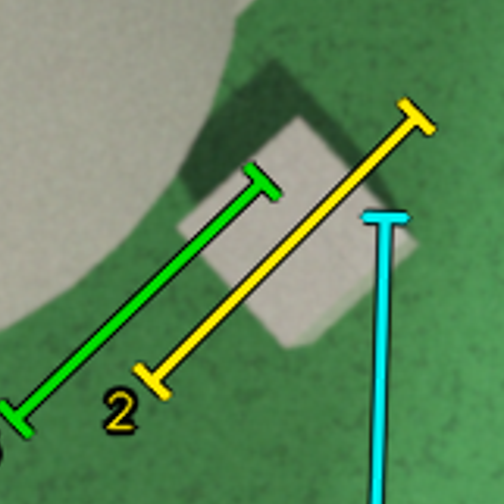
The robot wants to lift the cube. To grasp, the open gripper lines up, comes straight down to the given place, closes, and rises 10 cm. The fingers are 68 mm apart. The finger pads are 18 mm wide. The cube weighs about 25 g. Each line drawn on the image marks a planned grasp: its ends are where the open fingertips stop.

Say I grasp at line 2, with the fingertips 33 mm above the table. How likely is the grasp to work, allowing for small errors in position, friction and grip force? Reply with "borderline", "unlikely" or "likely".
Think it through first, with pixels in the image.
Open fingertips: [152, 381] and [416, 116]
Way in: clear.
Between the pads: nothing. They close 3 mm short of it.
Answer: unlikely
